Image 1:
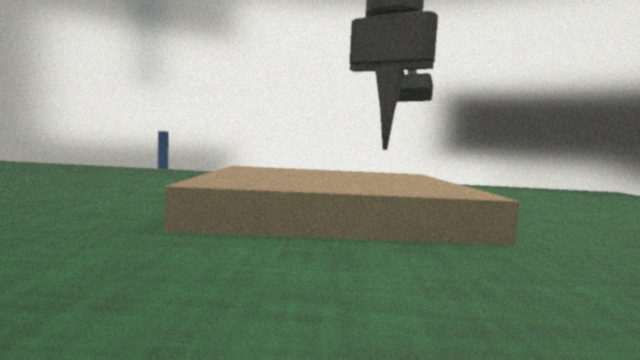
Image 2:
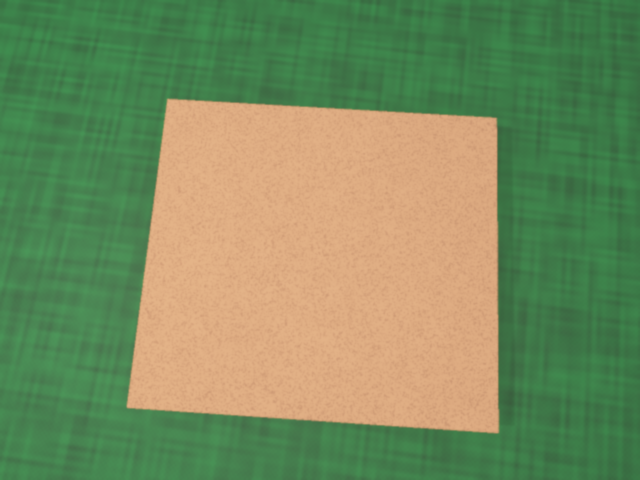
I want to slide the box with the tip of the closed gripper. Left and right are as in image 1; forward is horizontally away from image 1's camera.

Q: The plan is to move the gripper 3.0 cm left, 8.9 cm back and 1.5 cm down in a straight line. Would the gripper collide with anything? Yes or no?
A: No
